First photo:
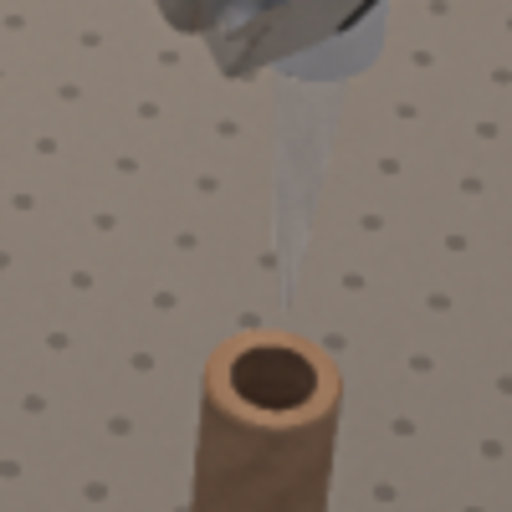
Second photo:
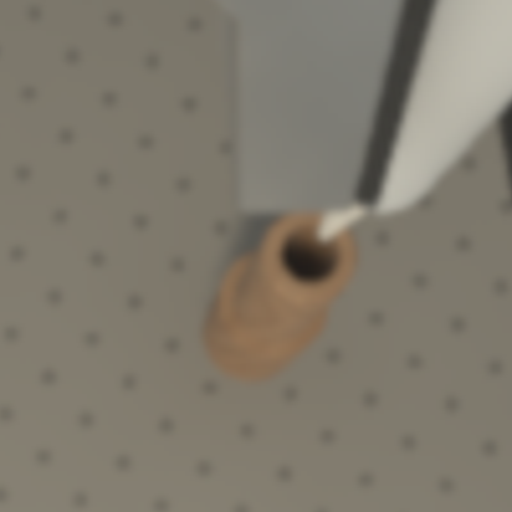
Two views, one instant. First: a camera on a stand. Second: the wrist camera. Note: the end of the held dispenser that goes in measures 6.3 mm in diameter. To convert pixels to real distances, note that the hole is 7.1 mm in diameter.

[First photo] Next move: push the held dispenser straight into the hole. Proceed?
Yes. It's lined up and straight, so slide it straight in.
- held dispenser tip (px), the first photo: x=283, y=305
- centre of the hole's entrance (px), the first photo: x=273, y=377
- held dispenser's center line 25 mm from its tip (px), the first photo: x=311, y=74
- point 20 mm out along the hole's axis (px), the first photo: x=294, y=202
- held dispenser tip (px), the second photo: x=324, y=234
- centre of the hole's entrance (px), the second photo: x=310, y=254
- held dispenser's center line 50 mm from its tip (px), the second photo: x=444, y=73
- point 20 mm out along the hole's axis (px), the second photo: x=343, y=210
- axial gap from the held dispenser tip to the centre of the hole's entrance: 8.7 mm
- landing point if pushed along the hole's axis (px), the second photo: x=310, y=252
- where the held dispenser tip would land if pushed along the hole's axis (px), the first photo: x=275, y=379
